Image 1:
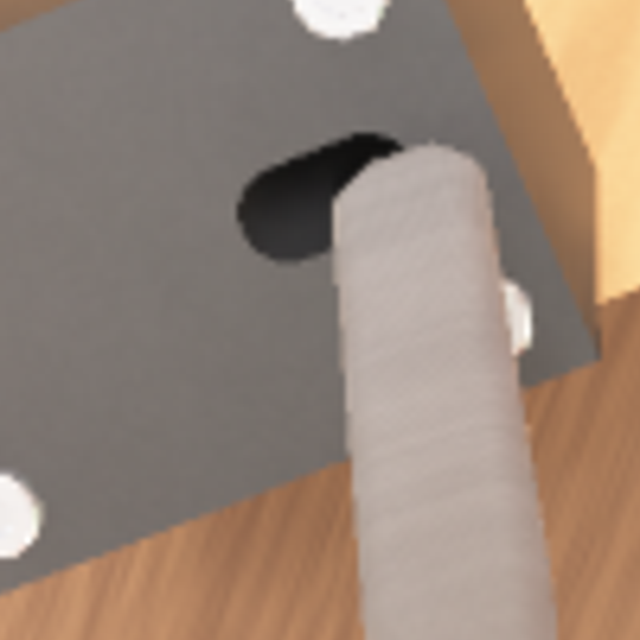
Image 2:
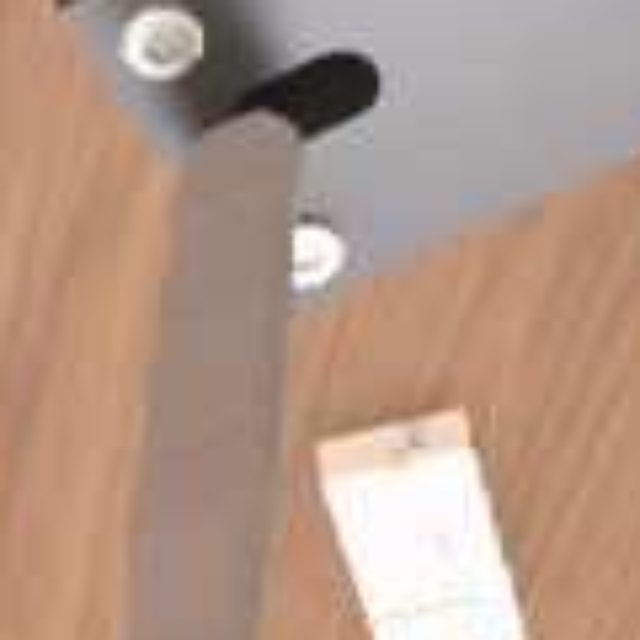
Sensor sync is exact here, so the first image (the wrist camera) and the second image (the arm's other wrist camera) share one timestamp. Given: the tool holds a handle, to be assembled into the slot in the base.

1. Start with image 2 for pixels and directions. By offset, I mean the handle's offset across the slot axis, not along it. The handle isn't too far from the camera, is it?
Yes, it is.

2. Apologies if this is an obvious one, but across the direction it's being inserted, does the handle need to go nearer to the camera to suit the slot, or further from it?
nearer

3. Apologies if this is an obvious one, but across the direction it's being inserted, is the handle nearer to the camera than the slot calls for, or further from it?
further

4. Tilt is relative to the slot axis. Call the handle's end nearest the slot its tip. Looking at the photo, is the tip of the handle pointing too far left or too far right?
It's pointing too far right.

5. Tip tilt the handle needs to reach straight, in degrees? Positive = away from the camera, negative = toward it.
-11.5°

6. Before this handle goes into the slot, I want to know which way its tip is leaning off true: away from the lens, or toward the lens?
Away from the lens

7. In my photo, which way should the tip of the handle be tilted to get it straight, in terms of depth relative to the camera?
Toward the camera

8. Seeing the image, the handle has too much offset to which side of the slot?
The left

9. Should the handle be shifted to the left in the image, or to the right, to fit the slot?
It should be shifted to the right.

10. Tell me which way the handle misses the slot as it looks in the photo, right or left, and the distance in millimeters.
Left, 5 millimeters
